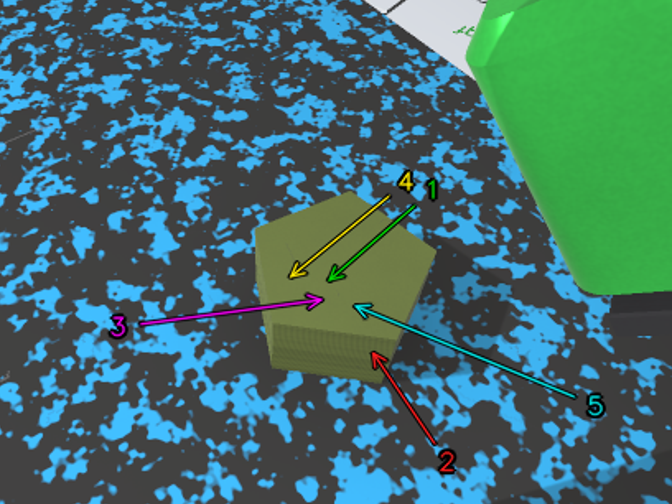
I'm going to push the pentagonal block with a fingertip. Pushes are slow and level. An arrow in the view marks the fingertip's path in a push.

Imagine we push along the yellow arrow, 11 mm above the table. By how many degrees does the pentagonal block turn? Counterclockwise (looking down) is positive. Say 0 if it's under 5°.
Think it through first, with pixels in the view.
The push goes from [388, 196] to [291, 276].
In the view, it goes mostly left.
The center of mass is at [337, 289]. Projected to the push's height, it's at [336, 293].
The push's line passes above the center of mass.
Pushing left, above the center of mass, turns it counterclockwise.
Answer: 49
